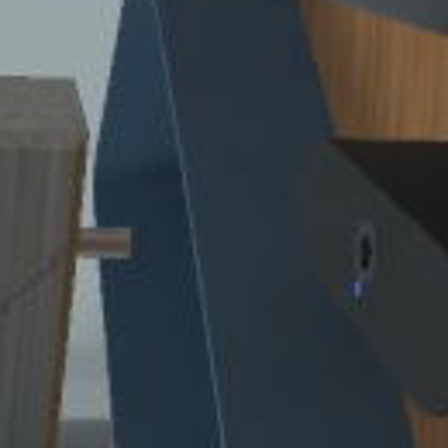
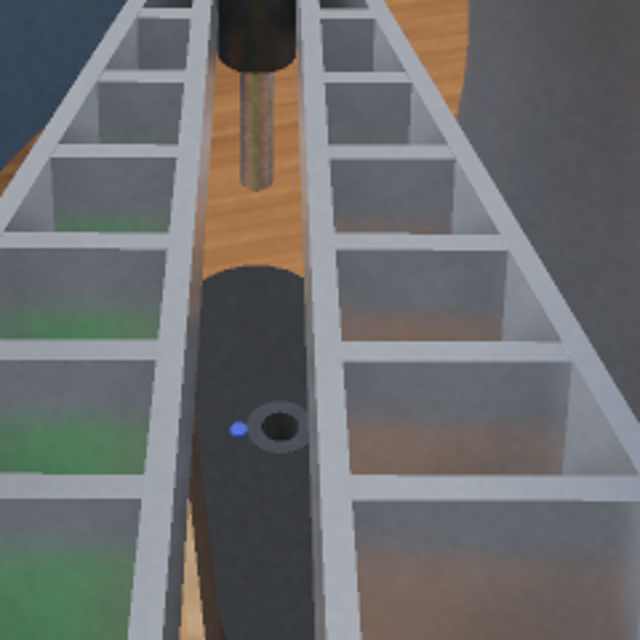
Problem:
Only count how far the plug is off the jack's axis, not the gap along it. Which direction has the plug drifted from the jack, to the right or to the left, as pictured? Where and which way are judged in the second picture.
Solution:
It has drifted to the left.
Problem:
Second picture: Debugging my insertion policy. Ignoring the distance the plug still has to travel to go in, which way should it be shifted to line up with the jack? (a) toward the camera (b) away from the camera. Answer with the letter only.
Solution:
a
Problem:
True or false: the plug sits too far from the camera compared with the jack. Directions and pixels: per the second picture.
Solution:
True
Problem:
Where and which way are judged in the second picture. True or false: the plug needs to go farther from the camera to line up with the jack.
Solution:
False
